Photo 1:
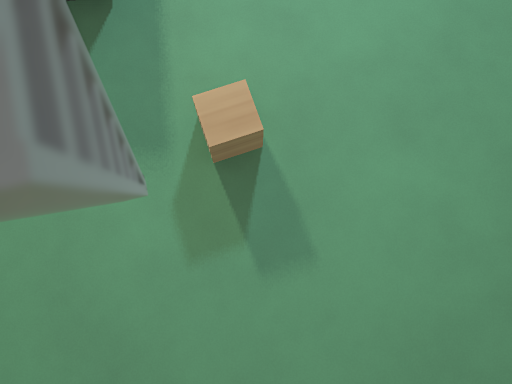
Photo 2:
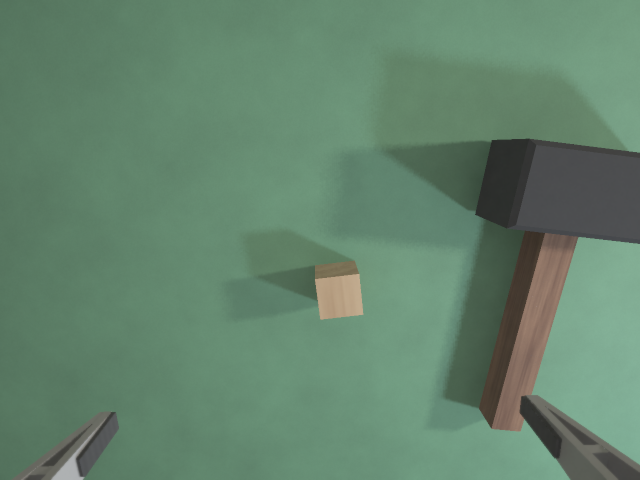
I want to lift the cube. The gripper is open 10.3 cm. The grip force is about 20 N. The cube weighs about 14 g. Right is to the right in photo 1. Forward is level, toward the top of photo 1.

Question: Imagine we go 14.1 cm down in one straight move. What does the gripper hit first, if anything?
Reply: Nothing
